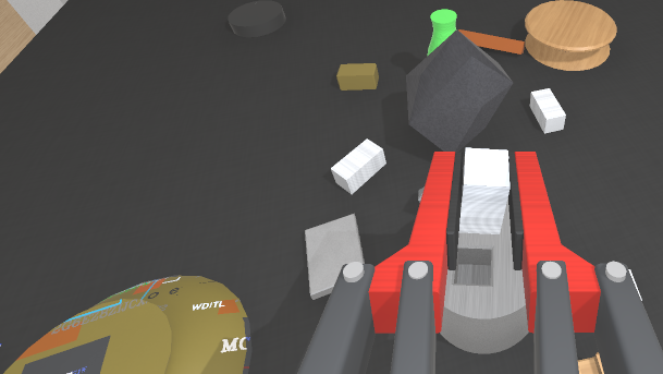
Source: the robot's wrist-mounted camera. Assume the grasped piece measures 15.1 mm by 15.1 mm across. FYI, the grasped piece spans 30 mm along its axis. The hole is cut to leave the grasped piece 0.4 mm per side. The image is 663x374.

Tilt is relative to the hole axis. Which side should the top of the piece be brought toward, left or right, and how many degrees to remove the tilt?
Left, 5°
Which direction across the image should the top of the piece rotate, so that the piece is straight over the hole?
Left
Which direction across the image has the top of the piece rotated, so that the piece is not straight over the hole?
Right
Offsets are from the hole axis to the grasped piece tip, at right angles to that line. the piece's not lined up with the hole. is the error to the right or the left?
to the right
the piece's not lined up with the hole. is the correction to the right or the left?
to the left
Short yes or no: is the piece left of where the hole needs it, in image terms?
No
